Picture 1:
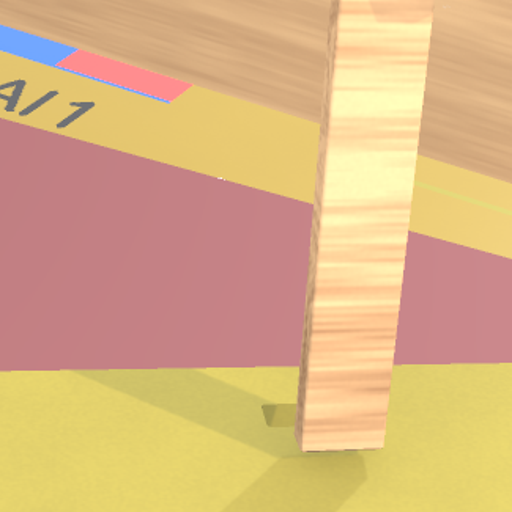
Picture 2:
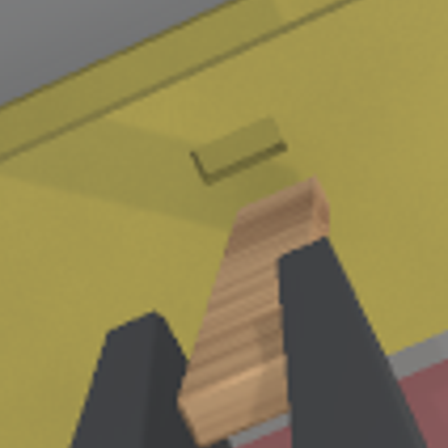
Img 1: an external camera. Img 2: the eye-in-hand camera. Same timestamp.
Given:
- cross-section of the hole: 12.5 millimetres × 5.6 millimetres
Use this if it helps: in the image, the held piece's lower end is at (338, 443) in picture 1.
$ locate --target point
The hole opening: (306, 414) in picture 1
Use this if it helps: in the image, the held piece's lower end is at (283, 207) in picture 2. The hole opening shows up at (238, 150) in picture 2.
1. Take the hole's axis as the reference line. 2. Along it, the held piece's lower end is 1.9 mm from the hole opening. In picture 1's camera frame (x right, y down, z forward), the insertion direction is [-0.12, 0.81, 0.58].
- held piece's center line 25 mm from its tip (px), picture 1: (354, 283)
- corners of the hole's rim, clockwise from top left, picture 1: (260, 404), (344, 402), (352, 425), (267, 427)
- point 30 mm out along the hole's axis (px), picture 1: (332, 236)
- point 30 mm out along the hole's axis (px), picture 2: (237, 218)
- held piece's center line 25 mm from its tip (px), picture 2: (275, 250)
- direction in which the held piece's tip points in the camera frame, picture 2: [0.08, -0.19, 0.98]
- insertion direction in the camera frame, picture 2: [0.02, -0.29, 0.96]
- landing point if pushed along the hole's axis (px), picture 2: (283, 203)
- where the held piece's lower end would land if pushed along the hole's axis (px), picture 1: (336, 454)
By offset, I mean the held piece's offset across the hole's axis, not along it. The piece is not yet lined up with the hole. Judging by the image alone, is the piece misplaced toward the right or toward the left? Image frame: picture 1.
Toward the right
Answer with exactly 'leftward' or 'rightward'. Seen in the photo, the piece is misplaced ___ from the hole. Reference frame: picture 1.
rightward
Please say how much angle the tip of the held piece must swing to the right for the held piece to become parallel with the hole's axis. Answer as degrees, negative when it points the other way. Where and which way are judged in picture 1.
-3
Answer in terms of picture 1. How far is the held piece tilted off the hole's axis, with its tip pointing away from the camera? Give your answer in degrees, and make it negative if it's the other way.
-6
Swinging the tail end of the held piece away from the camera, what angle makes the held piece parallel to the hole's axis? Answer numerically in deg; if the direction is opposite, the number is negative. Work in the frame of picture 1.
-6
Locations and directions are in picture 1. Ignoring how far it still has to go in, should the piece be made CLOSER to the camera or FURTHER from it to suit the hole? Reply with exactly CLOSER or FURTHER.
FURTHER
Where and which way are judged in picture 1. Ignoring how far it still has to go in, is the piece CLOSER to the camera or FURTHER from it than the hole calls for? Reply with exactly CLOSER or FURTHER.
CLOSER
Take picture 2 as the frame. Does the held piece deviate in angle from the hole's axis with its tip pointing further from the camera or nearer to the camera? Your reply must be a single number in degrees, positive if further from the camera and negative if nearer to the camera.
6
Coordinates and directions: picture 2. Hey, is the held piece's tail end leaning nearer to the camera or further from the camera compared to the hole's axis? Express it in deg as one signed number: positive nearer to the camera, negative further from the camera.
6
